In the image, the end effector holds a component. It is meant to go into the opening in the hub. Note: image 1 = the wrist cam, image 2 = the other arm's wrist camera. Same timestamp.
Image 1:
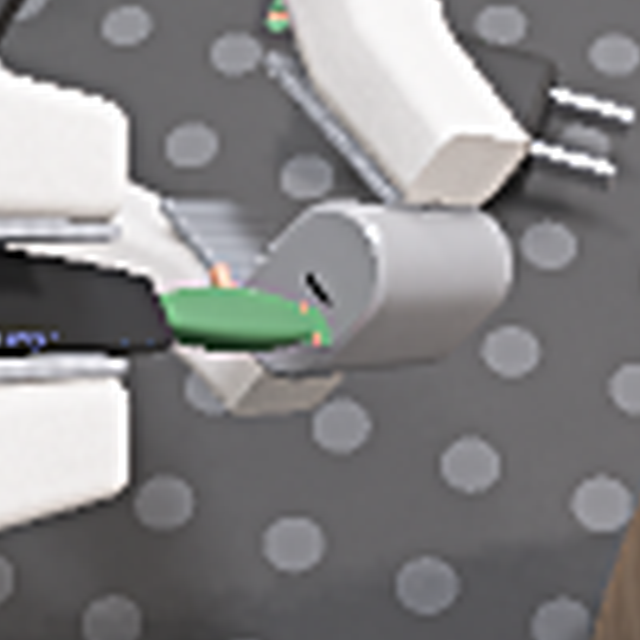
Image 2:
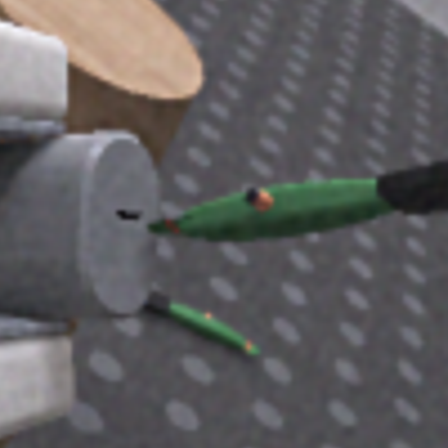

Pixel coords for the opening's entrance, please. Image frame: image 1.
(317, 290)

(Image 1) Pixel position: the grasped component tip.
(326, 326)

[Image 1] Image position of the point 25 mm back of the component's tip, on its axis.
(189, 316)

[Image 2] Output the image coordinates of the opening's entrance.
(129, 216)

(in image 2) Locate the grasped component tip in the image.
(151, 231)

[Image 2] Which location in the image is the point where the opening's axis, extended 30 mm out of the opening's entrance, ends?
(370, 211)

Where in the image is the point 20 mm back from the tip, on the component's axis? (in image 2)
(303, 208)

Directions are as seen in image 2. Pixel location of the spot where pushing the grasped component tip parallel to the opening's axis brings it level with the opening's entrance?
(149, 231)

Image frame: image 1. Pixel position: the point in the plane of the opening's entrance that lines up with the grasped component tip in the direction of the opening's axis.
(328, 326)

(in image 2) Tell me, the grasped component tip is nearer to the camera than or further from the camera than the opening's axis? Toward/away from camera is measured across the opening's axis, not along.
further

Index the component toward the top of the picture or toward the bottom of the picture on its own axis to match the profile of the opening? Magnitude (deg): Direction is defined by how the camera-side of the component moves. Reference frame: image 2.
Hard to tell from this view: somewhere between 19° up and 20° down. A closer look or another angle would help.

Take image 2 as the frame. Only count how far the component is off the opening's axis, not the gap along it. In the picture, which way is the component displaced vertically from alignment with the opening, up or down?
Down

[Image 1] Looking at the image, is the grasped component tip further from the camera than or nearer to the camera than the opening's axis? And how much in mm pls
1 mm nearer
